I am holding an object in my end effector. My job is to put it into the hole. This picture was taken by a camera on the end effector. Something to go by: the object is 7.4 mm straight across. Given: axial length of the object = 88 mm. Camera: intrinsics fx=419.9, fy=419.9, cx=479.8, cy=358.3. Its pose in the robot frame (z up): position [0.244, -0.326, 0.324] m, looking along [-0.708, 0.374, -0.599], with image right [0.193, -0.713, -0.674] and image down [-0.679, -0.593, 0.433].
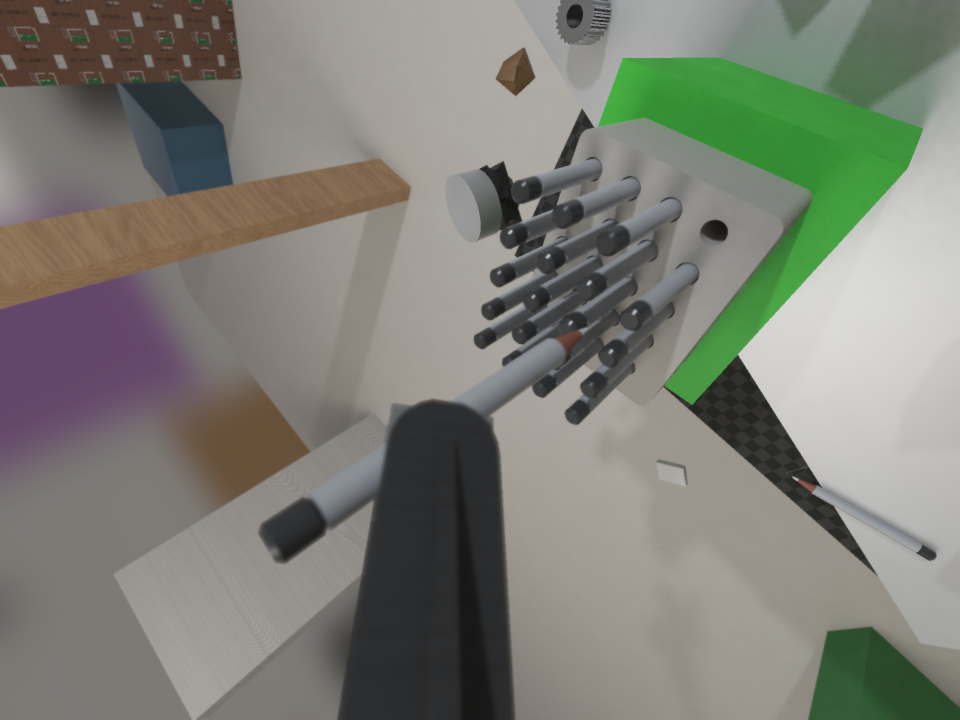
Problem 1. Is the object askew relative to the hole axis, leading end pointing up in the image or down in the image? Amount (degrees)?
up, 1°
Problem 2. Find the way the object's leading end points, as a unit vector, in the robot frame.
[0.03, -0.04, -1.00]
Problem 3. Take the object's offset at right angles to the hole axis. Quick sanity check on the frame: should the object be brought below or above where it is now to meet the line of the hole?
Above
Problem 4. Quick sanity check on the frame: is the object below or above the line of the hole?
Below
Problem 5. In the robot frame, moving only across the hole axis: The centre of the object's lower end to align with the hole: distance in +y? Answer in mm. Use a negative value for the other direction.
-5
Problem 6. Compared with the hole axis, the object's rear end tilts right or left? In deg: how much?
left, 3°
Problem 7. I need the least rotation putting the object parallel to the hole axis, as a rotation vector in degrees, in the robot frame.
[2, 2, 0]
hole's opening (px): [713, 232]
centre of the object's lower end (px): [586, 328]
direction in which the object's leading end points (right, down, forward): [0.71, -0.43, 0.56]
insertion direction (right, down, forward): [0.67, -0.43, 0.60]
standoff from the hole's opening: 65 mm
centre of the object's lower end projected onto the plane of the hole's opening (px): [679, 260]
